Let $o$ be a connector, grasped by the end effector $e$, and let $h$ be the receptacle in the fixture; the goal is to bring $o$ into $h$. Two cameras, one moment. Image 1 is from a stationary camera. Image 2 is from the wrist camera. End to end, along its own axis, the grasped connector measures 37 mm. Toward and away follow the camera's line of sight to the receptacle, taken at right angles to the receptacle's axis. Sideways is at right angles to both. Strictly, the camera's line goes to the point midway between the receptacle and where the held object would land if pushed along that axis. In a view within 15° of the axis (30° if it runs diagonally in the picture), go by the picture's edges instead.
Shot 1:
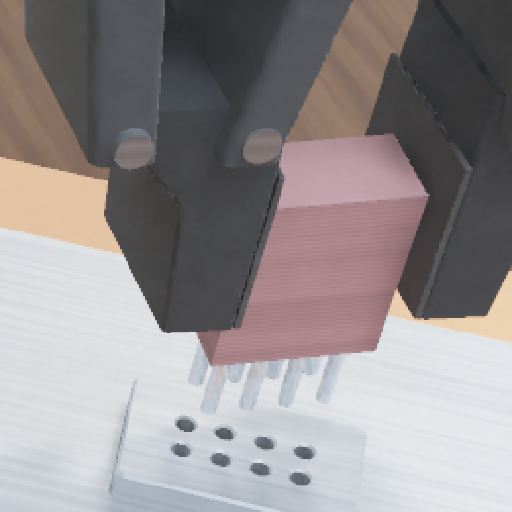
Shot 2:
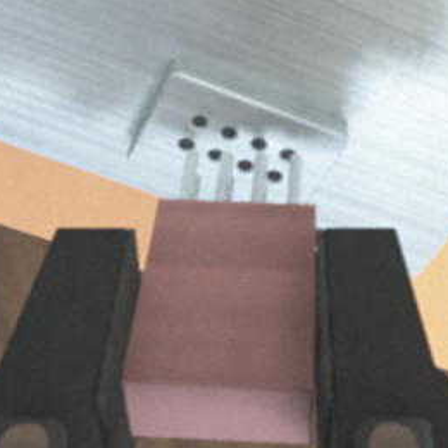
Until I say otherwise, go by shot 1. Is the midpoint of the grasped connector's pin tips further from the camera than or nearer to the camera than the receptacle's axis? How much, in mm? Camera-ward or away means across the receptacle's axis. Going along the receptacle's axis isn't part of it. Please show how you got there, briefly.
Shot 1: tip at [259, 389], receptacle at [242, 449]
Shot 2: tip at [244, 168], receptacle at [236, 150]
Let g be the gap along the axis, d the offset away from shot 1's camera, and s the offset to the right in shot 1
s ≈ -0.3 mm
In shot 1 it looks 8.0 mm out along the axis: 0.76 g + 0.65 d = 8.0
In shot 2 it looks 2.5 mm out along the axis: 0.68 g - 0.66 d + 0.32 s = 2.5
Solving: g = 7.4 mm, d = 3.7 mm
Final answer: Further, 3.7 mm
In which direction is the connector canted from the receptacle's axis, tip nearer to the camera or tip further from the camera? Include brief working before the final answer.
Tip at [259, 389]
30 mm back along its center line: [312, 215]
If it were straight, that would be at [316, 205]
The difference has a component of 9.9 px nearer to the camera
At about 4.95 px/mm, that's 9.9 / 4.95 = 2.0 mm
Its tail end leans asin(2.0 / 30) = 4° that way, so its tip points further from the camera
Final answer: Further
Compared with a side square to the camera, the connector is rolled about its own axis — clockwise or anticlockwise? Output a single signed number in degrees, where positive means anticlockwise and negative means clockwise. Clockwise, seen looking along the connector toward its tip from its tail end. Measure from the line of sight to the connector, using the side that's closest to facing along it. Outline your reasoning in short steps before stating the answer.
Across its tip, its midline runs from [196, 395] to [322, 383]
Square to the camera, that would run from [194, 371] to [324, 408]
So it's rolled about 30° anticlockwise
Final answer: 30
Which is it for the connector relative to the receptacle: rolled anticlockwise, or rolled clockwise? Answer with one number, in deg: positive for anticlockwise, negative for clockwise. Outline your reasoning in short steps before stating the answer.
Across its tip, its midline runs from [196, 395] to [322, 383]
Matched to the receptacle, that would run from [193, 374] to [325, 404]
So it's rolled about 26° anticlockwise
Final answer: 26
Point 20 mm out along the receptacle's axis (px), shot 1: [279, 332]
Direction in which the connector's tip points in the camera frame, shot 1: [-0.03, 0.69, 0.73]
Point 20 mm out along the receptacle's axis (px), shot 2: [229, 251]
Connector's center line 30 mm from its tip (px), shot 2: [224, 356]
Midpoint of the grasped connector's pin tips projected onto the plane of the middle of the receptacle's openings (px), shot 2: [247, 134]
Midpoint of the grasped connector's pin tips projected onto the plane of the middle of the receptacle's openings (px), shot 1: [246, 431]
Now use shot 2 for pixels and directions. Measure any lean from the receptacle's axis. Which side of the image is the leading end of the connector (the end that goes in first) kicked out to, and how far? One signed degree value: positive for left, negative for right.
-2°
